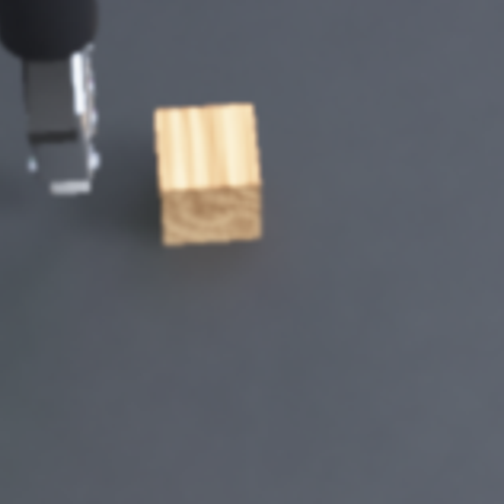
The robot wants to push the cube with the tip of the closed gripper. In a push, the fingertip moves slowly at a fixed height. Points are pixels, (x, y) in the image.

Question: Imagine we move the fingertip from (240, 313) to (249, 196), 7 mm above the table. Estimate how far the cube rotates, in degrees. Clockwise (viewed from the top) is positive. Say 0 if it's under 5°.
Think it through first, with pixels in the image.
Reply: In the image, it goes mostly up.
The center of mass is at (207, 174). Projected to the push's height, it's at (208, 188).
The push's line passes right of the center of mass.
Pushing up, right of the center of mass, turns it counterclockwise.
Answer: -32
